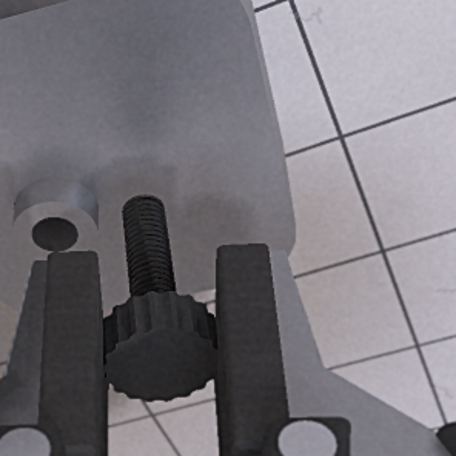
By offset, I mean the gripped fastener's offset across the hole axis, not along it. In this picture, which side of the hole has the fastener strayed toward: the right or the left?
It has strayed toward the right.
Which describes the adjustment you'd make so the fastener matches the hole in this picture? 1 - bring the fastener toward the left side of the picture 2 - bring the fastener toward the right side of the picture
1
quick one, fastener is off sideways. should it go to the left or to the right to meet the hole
to the left
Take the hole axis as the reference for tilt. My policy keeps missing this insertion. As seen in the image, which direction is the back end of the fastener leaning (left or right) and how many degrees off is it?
Right, 3.9 degrees
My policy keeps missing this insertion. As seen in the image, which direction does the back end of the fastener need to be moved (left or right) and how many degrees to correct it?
Left, 3.9 degrees
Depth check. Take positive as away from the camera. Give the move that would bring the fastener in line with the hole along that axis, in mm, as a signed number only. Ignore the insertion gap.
+6
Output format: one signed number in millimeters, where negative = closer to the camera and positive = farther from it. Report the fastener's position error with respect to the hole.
-6
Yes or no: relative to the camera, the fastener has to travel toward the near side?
No
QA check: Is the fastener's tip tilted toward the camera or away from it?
The tip is tilted 1.8° toward the camera.
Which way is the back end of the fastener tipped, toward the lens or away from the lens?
Away from the lens
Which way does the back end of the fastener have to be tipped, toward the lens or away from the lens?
Toward the lens
